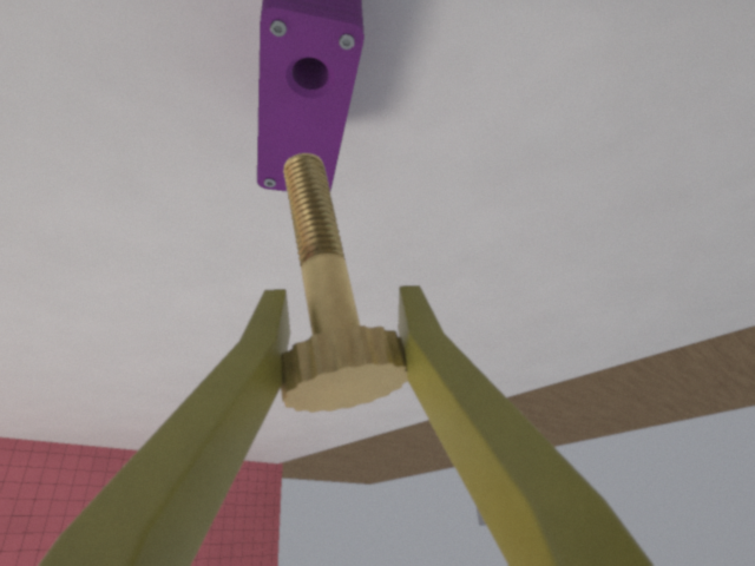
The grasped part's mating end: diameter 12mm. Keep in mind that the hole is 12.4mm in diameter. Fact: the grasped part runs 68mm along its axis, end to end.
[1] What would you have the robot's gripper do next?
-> Swing the grasped part's tail end 10° left, pivoting on its leading end. Shift the grasped part 1 mm right and 1 mm farther from the camera. Then push it straight in.
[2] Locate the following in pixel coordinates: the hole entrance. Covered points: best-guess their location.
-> x=310, y=77
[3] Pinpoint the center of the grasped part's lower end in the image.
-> x=303, y=167
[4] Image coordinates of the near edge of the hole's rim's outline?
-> x=311, y=61
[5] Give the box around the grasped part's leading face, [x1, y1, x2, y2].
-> [283, 152, 323, 181]
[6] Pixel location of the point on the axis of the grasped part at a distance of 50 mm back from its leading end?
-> x=334, y=318
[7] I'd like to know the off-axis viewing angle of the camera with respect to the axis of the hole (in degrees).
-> 36°
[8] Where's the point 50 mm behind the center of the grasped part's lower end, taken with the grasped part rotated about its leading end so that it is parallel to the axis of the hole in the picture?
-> x=298, y=322
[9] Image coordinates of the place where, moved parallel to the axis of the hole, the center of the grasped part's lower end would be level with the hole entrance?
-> x=306, y=75
